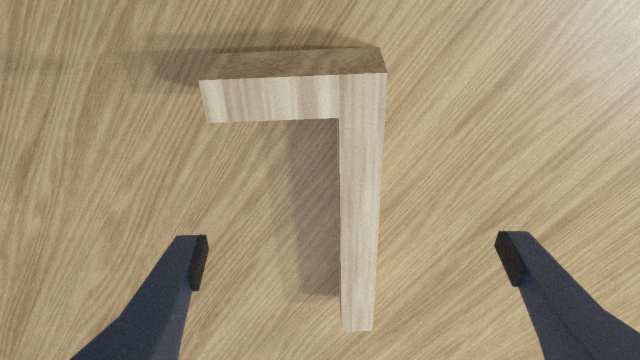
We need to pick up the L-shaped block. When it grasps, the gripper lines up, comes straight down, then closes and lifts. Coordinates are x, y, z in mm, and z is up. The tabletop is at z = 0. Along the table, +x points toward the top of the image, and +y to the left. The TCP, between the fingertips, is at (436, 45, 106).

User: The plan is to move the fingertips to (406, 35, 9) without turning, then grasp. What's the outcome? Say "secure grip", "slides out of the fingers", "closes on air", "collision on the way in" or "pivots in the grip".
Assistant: secure grip

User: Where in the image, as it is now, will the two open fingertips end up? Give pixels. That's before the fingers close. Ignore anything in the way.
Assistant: (276, 138) and (435, 137)
